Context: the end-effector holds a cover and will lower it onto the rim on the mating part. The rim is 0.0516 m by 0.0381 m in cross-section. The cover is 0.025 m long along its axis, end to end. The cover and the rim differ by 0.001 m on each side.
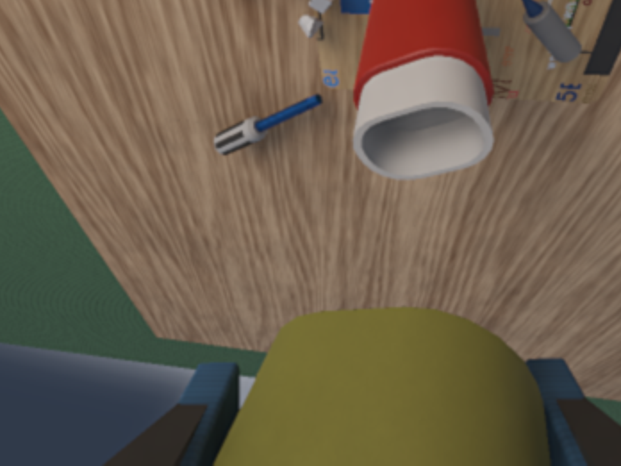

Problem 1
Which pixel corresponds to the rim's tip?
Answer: (421, 144)

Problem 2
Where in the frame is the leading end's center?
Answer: (397, 387)

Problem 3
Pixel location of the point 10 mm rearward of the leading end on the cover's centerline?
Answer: (386, 450)

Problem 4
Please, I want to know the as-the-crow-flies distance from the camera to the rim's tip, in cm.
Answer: 15.1 cm

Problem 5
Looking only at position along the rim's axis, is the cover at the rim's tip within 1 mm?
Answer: no

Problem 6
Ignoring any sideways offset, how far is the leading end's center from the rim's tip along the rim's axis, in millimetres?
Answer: 72 mm

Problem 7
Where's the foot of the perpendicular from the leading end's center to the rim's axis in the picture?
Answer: (418, 407)

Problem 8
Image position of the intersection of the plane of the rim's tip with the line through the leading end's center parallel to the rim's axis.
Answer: (409, 118)

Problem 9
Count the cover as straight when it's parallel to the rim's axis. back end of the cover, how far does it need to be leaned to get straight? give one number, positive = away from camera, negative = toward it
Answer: +18.2°

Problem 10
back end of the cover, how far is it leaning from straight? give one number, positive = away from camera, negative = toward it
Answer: -18.2°

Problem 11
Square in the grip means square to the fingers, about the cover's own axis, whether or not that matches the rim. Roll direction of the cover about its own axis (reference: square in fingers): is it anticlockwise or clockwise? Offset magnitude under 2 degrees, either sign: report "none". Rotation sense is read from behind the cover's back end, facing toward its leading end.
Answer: anticlockwise

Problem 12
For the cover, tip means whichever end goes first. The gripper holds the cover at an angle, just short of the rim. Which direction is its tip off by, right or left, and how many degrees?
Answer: Right, 8.3 degrees

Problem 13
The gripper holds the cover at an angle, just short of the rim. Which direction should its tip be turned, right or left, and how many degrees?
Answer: Left, 8.3 degrees

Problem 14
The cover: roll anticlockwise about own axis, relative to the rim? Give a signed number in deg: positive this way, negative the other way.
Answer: -4.3

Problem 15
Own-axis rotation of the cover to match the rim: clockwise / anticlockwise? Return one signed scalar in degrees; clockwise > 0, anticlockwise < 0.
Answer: -4.3

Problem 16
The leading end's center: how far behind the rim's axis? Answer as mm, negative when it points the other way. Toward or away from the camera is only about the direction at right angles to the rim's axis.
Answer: -13
